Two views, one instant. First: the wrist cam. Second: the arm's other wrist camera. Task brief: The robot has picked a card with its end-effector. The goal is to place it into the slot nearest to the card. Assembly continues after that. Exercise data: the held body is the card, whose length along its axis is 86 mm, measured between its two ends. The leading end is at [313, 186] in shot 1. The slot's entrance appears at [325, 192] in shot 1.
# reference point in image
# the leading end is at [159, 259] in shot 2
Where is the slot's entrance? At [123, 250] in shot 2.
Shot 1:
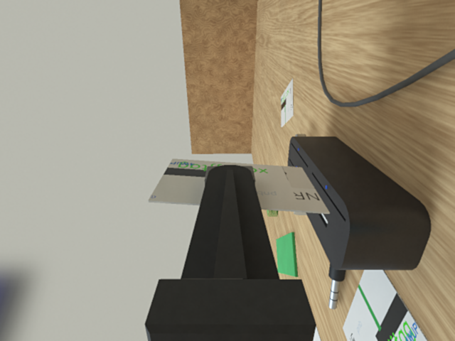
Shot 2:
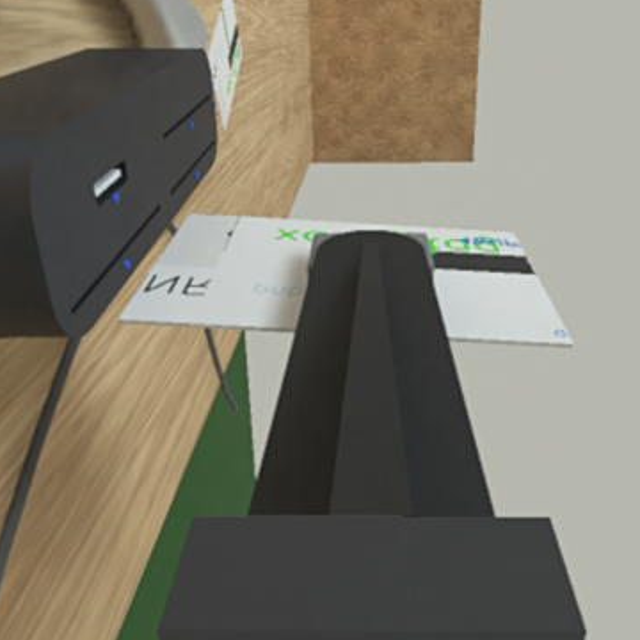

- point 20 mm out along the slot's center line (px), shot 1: [290, 192]
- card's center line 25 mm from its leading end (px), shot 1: [269, 183]
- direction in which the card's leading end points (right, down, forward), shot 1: [1.00, 0.07, 0.01]
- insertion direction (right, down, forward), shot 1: [1.00, 0.00, -0.01]
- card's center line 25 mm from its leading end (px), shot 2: [270, 265]
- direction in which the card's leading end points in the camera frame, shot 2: [-1.00, -0.06, -0.03]
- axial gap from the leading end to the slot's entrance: 7.0 mm
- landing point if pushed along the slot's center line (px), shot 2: [128, 259]
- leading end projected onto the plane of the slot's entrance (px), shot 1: [325, 186]

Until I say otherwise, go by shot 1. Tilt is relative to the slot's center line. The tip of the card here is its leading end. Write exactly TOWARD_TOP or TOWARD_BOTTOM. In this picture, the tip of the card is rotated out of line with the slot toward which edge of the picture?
TOWARD_BOTTOM

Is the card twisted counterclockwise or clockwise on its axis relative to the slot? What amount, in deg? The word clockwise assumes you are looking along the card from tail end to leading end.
0 deg

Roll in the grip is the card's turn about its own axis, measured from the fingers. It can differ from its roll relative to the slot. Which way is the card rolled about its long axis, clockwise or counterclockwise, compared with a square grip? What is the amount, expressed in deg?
0 deg

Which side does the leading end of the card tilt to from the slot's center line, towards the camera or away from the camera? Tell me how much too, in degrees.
1 deg away

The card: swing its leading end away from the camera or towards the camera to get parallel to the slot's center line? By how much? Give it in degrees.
1 deg towards

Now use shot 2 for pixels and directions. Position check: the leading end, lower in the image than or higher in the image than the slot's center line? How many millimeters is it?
2.0 mm lower

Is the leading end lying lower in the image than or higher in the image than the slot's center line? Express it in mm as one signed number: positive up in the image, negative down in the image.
-2.0

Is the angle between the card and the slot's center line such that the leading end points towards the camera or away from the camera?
towards

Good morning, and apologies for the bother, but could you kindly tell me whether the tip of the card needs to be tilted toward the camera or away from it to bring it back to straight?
Away
